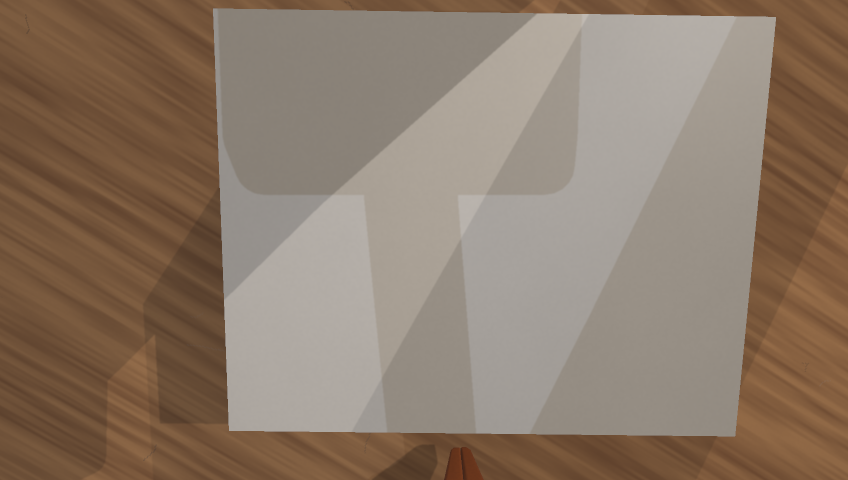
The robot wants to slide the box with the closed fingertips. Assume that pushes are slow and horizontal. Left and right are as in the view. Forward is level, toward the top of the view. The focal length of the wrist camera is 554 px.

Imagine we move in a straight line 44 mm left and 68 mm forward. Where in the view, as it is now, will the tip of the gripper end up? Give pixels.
[300, 219]

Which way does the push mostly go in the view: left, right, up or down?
up

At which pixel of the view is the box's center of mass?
[473, 217]

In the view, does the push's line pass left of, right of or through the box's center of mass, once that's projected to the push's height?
Left of it

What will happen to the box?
It slides, and turns clockwise by about 30° (seen from above).

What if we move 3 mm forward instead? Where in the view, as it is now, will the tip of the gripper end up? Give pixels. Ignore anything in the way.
[460, 446]

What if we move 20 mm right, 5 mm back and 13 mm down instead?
[522, 447]
